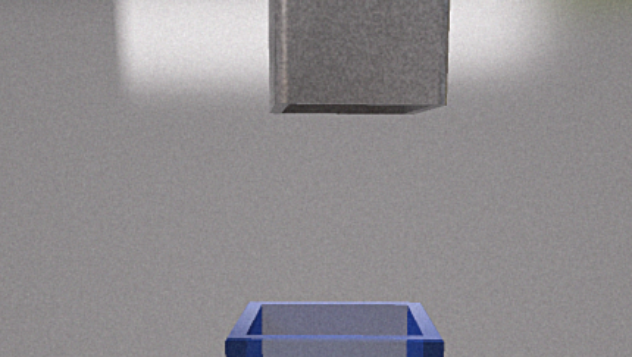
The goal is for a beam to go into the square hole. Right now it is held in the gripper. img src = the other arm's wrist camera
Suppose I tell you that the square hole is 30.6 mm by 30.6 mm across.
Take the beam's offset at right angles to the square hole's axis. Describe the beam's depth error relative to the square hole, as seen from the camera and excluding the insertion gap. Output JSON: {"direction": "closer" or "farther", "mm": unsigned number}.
{"direction": "farther", "mm": 7}
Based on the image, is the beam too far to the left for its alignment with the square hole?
No
